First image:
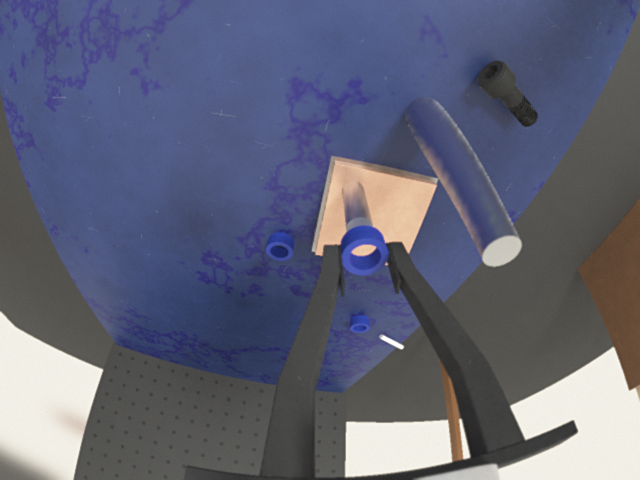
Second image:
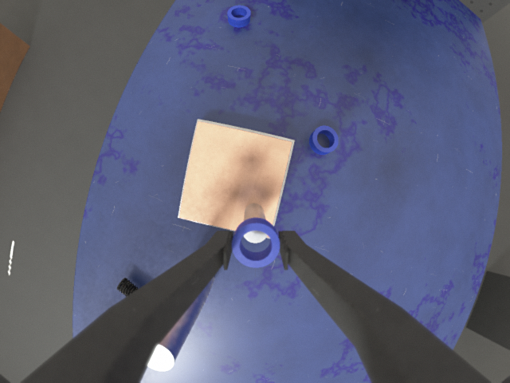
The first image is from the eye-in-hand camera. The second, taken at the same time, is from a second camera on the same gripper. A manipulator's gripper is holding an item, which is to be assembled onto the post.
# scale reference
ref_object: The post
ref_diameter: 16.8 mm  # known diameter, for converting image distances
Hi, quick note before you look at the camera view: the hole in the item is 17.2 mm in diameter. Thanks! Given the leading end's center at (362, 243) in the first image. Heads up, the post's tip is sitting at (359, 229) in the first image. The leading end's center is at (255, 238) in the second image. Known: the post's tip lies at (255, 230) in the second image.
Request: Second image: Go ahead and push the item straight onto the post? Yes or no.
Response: Yes. It's lined up and straight, so guide it straight on.
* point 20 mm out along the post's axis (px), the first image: (363, 249)
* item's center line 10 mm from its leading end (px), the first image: (364, 254)
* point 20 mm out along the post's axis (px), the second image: (256, 241)
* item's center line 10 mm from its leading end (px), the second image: (255, 244)
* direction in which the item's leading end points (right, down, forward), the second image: [0.00, -0.12, 0.99]
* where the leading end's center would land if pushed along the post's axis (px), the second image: (255, 230)
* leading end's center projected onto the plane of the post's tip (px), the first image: (359, 228)
